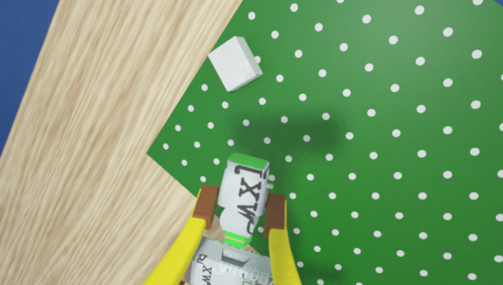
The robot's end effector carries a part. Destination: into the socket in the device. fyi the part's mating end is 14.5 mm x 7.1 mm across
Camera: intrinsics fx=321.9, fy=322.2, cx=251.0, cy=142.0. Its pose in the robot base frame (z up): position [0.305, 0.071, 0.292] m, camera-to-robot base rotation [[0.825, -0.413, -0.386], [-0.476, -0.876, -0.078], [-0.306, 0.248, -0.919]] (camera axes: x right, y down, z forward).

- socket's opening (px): x=234, y=258
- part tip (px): x=235, y=242
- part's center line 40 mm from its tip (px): x=246, y=174
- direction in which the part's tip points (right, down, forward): [-0.14, 0.91, 0.39]
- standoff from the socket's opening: 10.8 mm
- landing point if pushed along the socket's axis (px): x=233, y=258

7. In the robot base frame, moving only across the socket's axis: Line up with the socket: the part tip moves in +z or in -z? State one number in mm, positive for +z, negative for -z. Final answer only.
0.1

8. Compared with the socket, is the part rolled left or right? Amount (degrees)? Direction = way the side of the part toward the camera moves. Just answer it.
0.0°

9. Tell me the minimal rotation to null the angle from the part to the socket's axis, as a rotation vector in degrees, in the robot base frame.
[0, 0, 0]

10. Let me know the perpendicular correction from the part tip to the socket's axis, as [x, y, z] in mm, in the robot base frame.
[0.4, -0.3, 0.1]

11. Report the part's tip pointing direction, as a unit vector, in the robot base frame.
[-0.64, -0.76, -0.08]
